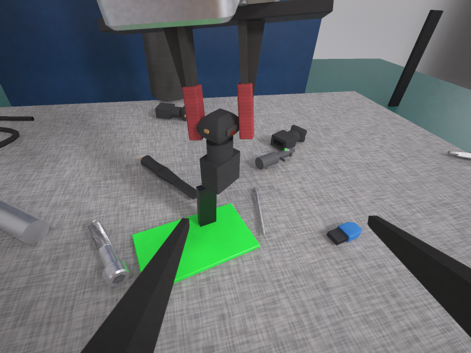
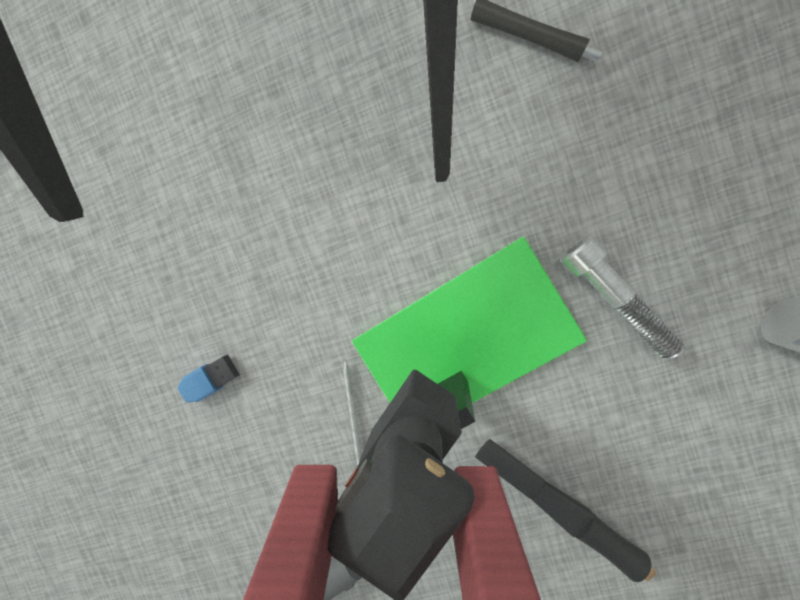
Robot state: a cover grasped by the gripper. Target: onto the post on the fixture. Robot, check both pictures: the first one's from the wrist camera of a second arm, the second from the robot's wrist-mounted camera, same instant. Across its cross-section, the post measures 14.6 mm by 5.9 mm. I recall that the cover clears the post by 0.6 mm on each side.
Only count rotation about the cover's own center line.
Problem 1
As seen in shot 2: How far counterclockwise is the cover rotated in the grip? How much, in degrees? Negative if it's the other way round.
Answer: -32
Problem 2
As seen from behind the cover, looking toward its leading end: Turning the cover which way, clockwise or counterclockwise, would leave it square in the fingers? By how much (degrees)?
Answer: 32° counterclockwise
